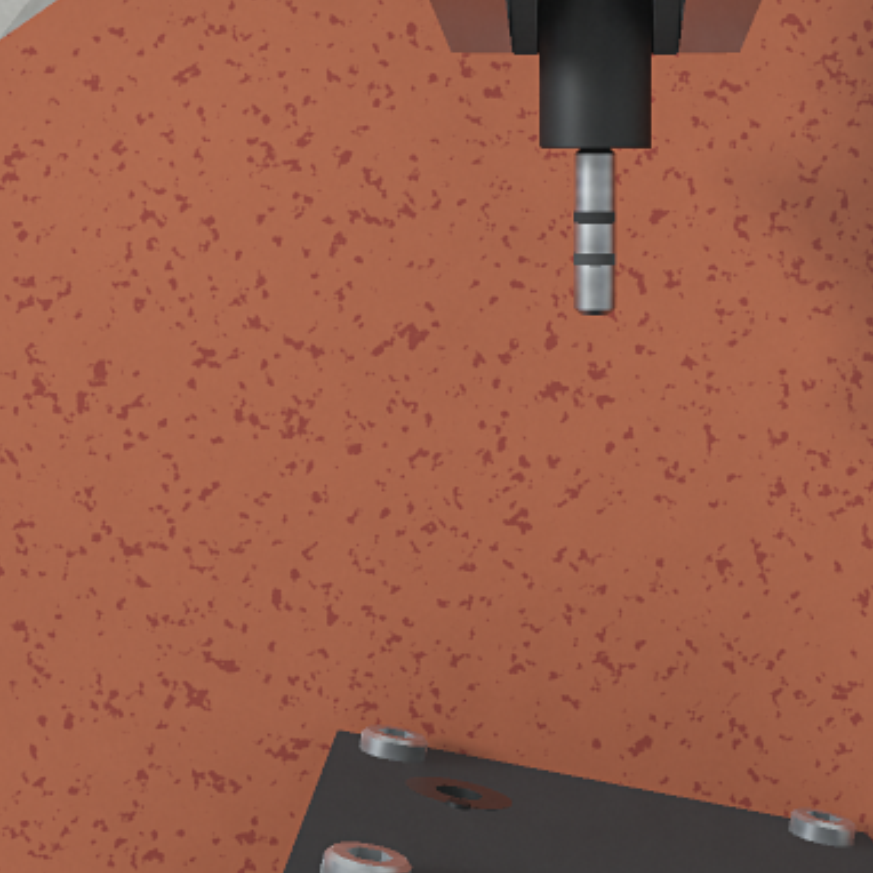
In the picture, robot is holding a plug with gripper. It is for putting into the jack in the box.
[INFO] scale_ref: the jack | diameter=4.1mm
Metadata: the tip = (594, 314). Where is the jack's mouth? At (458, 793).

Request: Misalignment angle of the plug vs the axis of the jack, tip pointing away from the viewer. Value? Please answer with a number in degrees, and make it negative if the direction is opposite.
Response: 7
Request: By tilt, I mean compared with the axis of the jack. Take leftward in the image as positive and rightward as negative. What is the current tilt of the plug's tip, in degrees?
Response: -11°
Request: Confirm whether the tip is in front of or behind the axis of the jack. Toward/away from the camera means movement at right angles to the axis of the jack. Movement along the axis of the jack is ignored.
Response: in front
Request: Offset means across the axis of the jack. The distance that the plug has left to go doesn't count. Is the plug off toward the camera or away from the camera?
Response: toward the camera
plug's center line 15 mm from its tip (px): (595, 135)
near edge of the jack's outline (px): (457, 798)
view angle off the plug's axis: 86°
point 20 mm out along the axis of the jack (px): (505, 564)
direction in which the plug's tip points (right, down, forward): [0.00, 1.00, 0.07]
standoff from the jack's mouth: 42.6 mm
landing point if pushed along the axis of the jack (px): (493, 814)
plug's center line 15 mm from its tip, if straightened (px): (630, 140)
